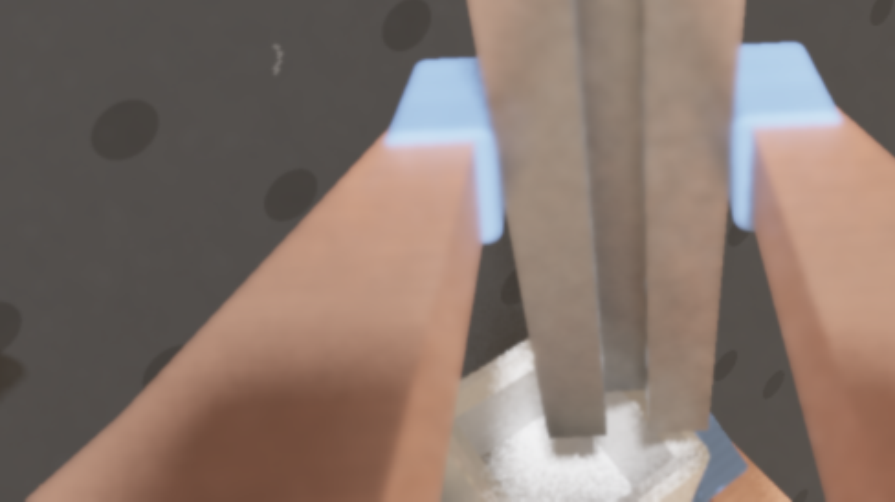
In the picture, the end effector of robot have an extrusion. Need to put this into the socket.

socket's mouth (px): (566, 431)

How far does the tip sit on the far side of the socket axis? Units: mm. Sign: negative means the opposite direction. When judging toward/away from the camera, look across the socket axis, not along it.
6

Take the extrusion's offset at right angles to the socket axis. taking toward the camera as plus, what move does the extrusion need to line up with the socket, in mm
+6 mm
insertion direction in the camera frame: [-0.15, 0.73, 0.67]
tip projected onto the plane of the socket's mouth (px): (611, 401)

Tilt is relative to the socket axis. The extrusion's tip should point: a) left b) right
a

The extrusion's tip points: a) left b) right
b
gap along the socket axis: 11 mm

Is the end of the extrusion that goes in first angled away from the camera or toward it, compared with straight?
away

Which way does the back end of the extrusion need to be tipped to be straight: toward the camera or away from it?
The back end needs to be tipped away from the camera.
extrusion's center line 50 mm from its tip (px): (614, 142)
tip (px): (624, 358)

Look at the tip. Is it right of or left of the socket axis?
right
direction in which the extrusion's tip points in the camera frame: [0.02, 0.66, 0.75]
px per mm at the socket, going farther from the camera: 7.1
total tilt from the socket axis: 12 deg
